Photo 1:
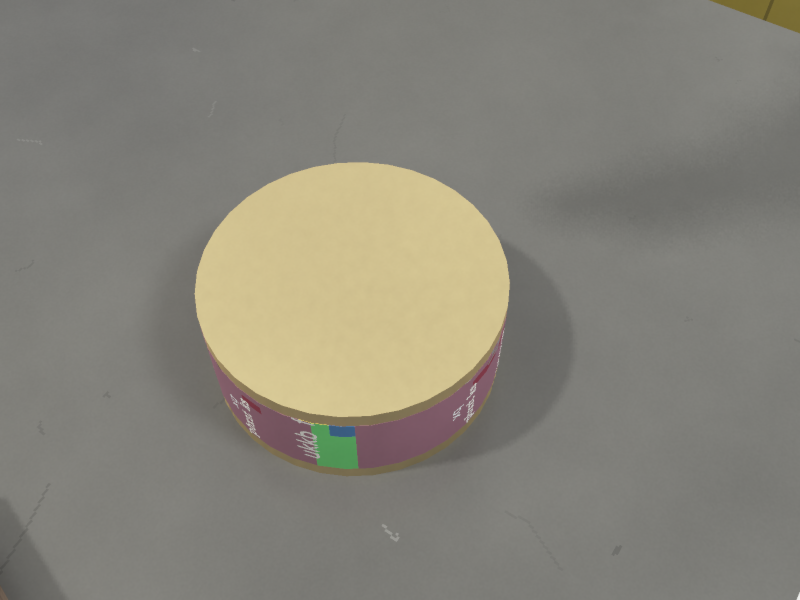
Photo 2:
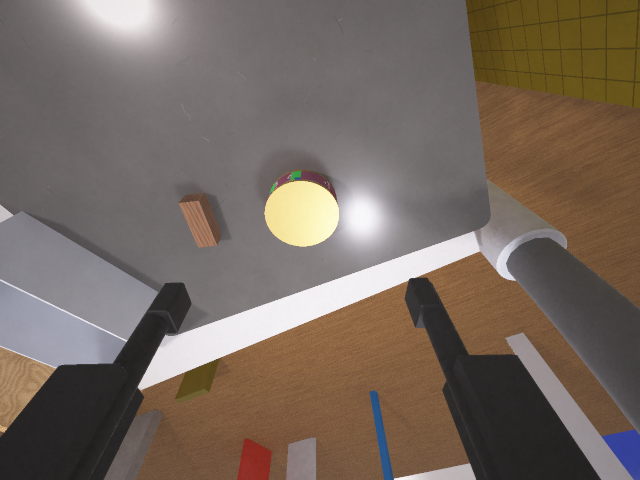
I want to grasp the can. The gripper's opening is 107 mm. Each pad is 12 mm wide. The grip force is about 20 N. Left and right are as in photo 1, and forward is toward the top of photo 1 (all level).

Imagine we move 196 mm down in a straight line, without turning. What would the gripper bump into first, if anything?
Nothing
